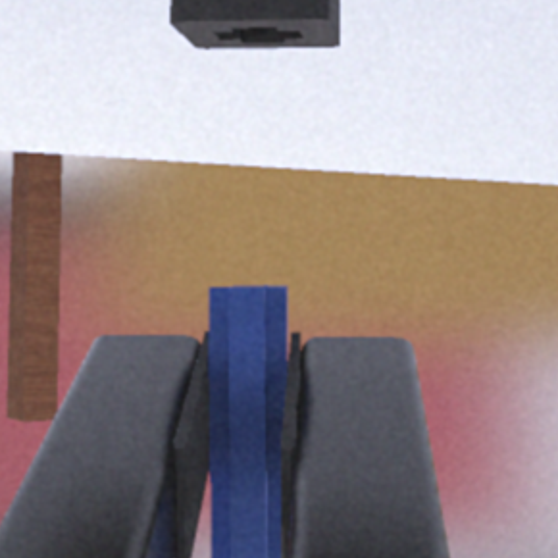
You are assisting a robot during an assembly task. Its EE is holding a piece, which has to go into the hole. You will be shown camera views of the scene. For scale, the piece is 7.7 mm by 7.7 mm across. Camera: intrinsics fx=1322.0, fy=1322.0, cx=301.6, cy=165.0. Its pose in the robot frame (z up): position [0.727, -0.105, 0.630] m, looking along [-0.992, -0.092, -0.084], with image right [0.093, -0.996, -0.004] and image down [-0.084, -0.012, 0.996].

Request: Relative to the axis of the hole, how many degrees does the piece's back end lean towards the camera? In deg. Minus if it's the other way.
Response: -2
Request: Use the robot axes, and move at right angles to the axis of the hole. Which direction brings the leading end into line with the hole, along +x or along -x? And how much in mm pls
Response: 1.0 mm +x
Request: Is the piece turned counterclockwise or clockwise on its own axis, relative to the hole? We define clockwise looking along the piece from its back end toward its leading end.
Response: clockwise
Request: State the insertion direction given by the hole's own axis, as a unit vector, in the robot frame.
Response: [0.00, 0.00, -1.00]
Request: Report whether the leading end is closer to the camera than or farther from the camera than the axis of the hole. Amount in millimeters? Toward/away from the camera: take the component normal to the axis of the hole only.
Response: 0.9 mm farther
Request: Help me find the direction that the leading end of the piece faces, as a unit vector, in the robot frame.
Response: [0.03, 0.02, -1.00]
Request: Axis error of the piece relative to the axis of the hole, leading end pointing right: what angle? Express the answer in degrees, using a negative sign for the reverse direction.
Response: -1
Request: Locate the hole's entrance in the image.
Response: [258, 35]
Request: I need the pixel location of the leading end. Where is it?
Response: [248, 287]
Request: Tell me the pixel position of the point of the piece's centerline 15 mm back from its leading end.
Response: [249, 438]
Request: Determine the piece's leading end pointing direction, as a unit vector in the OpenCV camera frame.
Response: [-0.01, -1.00, 0.05]
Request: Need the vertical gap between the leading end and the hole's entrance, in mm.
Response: 25.2
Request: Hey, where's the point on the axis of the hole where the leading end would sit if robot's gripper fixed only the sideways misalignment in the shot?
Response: [257, 287]
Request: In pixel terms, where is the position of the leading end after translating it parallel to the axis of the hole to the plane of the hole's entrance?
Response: [250, 37]
